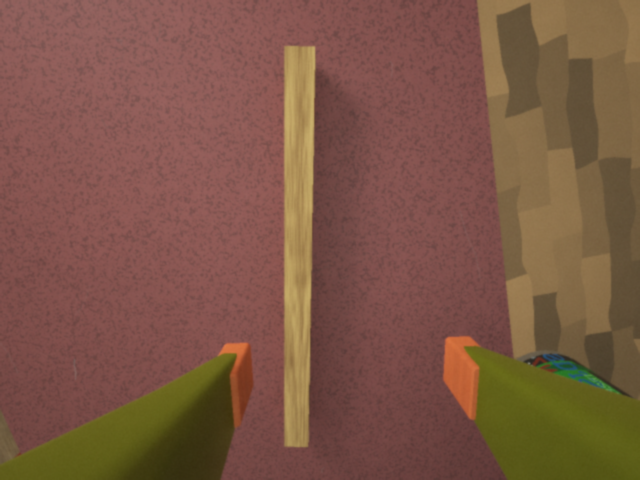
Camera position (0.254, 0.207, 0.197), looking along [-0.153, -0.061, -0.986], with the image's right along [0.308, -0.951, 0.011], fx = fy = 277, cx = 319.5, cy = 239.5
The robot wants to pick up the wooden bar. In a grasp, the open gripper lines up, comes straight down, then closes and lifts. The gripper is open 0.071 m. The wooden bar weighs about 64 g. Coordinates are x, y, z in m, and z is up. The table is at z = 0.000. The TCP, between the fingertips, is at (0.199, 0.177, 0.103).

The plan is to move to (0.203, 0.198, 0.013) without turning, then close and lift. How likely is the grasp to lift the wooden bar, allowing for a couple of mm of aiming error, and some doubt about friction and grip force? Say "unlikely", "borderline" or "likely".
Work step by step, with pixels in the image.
Open fingertips: (254, 271) and (358, 268)
Their height above the table: 0.013 m
Way in: clear.
The fingers overlap it by 0.010 m from their tips.
Width at the pads: 0.017 m
Once gripped, the pads press on it head-on.
Weight: about 64 g
Center of mass: (299, 266), 0.002 m horizontally from the middle of where it's gripped
The pads can hold that.
Answer: likely

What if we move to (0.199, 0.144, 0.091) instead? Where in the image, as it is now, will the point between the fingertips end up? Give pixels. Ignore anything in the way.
(418, 364)

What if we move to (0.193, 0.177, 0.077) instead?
(338, 339)

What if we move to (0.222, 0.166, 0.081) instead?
(381, 292)

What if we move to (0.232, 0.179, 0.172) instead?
(498, 470)
